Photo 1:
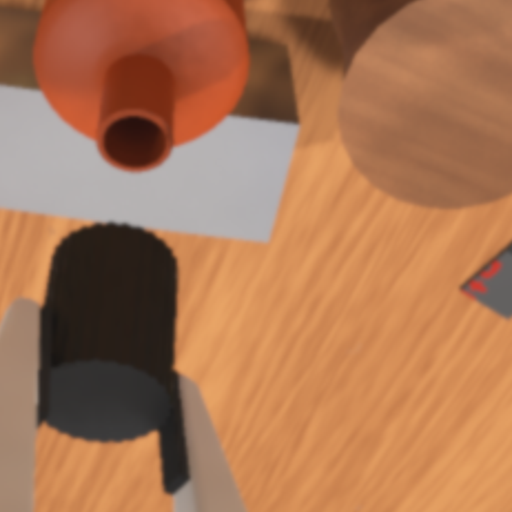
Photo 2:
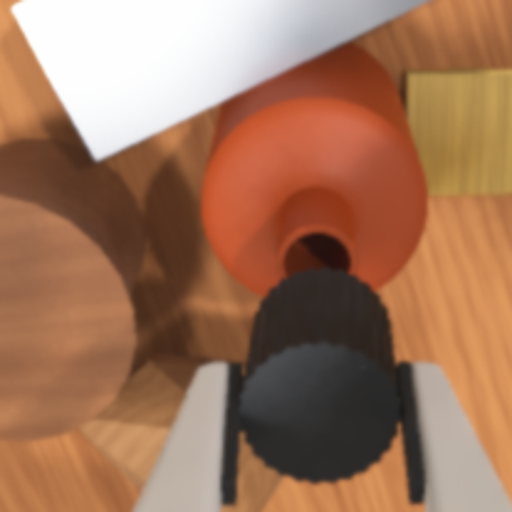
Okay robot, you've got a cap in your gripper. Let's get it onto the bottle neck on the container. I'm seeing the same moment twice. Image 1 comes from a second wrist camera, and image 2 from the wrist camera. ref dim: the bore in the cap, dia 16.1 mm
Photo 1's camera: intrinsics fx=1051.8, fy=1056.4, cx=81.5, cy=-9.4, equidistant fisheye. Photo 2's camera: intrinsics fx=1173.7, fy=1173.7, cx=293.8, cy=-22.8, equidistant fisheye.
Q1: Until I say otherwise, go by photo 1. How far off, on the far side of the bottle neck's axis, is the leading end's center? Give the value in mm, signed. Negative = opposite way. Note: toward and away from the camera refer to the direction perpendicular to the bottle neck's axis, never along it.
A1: 2

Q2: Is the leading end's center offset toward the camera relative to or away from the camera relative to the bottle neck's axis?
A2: away

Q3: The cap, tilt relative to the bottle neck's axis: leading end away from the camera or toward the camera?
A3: toward

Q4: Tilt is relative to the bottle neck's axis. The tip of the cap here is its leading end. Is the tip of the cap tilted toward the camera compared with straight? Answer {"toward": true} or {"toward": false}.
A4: {"toward": true}

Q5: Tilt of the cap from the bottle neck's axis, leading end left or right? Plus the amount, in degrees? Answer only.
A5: 0 degrees

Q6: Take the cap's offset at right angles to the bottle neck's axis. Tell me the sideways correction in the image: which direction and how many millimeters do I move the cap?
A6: Right, 1 mm

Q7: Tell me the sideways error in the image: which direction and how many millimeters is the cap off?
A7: Left, 1 mm
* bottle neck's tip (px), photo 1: (134, 142)
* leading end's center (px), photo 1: (114, 267)
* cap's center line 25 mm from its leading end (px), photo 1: (101, 392)
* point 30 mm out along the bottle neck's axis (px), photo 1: (125, 251)
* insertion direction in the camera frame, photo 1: [0.09, -0.46, 0.88]
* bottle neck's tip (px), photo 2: (317, 263)
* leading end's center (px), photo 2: (322, 332)
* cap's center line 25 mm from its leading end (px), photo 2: (319, 408)
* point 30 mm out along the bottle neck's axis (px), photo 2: (320, 343)
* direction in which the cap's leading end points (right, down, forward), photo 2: [0.03, -0.10, 0.99]
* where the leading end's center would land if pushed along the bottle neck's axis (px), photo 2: (318, 249)
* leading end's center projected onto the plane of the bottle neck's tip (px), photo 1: (125, 151)

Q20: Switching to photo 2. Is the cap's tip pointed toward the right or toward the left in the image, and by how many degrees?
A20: Toward the right, 2°

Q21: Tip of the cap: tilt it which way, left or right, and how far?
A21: 2° to the left

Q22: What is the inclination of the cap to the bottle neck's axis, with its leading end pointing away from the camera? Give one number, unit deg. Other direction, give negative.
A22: 4

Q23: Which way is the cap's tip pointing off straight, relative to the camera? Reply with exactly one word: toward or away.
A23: away
